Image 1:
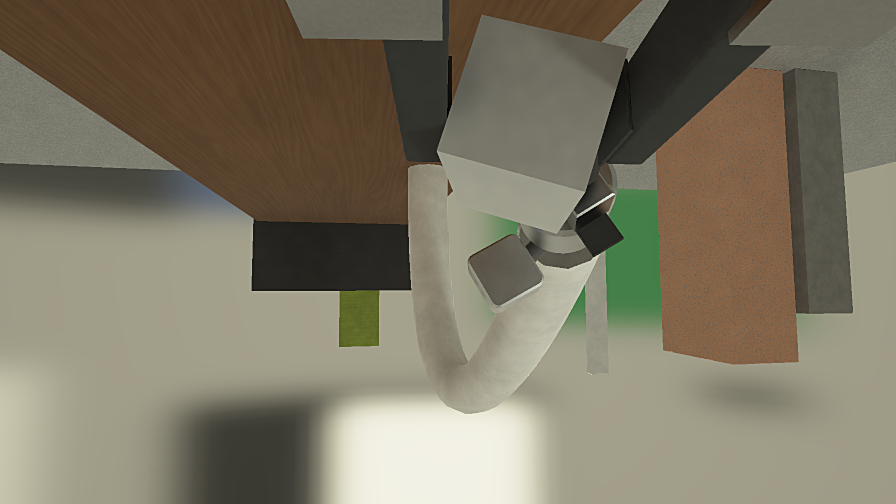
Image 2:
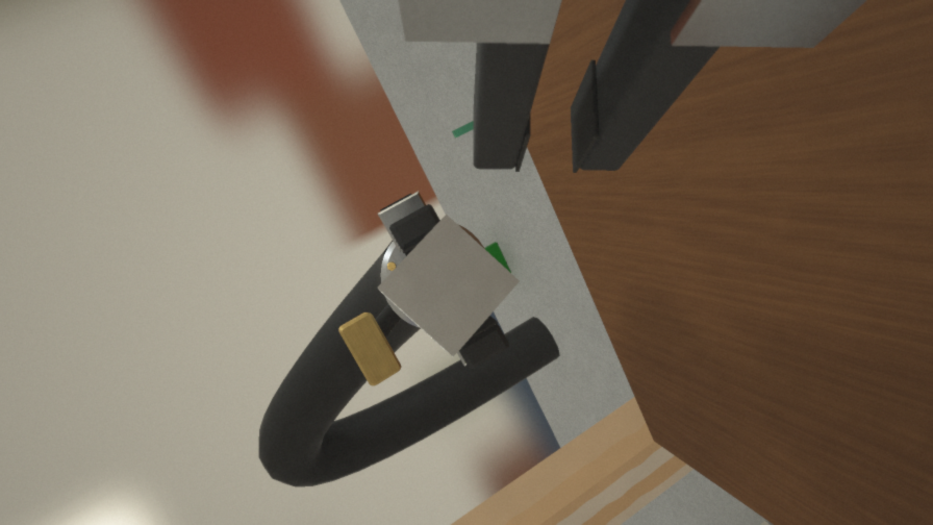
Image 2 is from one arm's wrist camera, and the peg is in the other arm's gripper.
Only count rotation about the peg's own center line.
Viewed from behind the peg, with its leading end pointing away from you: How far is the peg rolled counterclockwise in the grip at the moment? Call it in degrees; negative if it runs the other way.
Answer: -17
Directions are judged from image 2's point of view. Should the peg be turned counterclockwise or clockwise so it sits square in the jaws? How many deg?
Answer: clockwise, 17 degrees
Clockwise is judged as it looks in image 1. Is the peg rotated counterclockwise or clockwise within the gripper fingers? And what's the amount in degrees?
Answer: clockwise, 17 degrees
